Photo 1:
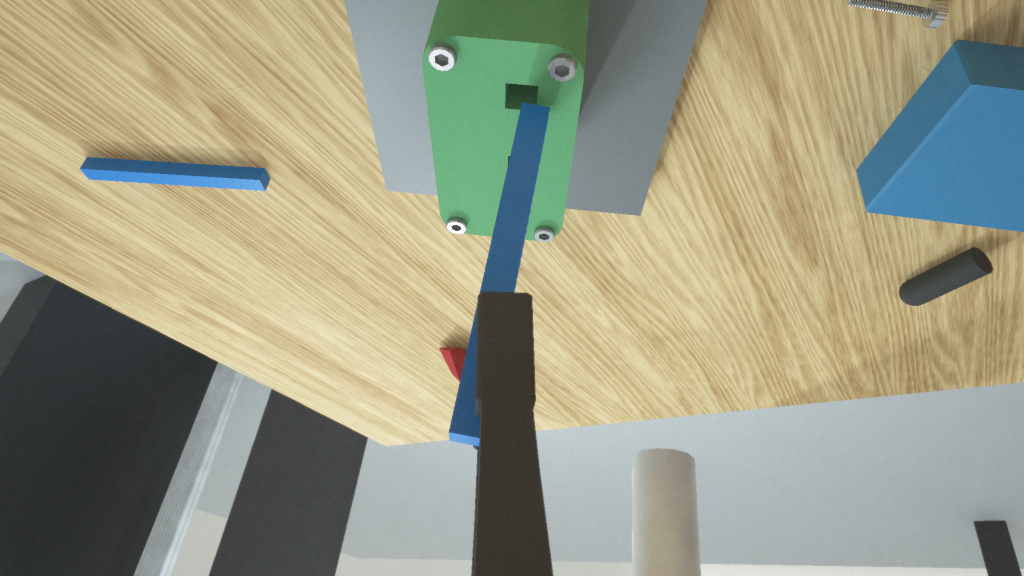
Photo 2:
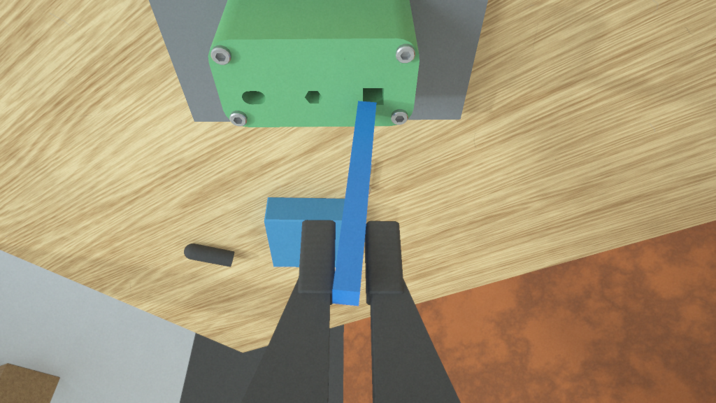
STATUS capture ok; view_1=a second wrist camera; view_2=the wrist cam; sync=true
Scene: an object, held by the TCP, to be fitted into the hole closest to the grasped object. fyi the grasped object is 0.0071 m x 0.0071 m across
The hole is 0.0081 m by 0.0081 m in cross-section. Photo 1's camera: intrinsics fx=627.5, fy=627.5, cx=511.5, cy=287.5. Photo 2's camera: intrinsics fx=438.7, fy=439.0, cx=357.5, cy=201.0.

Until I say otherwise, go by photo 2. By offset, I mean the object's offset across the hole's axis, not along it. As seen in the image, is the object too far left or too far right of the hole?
Too far left
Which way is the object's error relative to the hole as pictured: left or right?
Left
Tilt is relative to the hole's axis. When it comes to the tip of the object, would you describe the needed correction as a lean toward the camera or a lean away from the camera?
Toward
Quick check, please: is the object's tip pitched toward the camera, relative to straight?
No
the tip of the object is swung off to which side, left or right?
right
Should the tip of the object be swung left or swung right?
It should be swung left.
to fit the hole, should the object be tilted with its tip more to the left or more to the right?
left
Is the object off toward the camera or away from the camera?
away from the camera
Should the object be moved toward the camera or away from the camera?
toward the camera
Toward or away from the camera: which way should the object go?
Toward the camera
